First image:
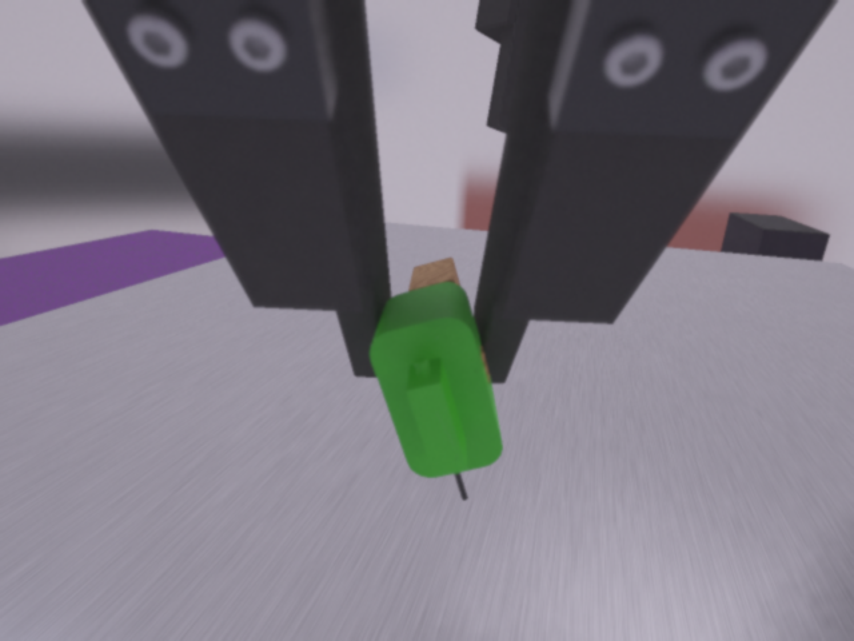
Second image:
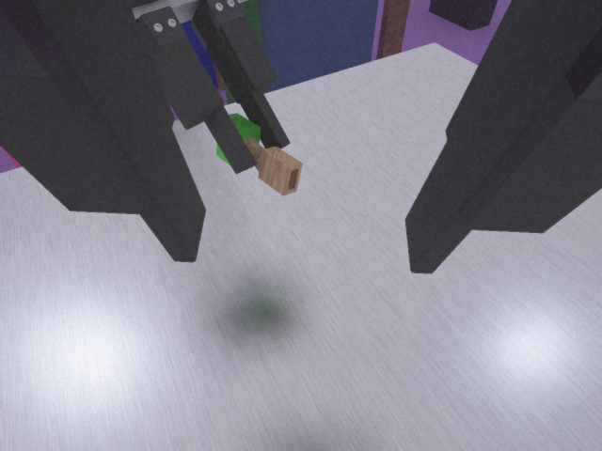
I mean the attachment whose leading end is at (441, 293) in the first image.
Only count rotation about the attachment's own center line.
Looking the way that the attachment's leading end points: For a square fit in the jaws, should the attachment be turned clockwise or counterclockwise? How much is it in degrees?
18° clockwise
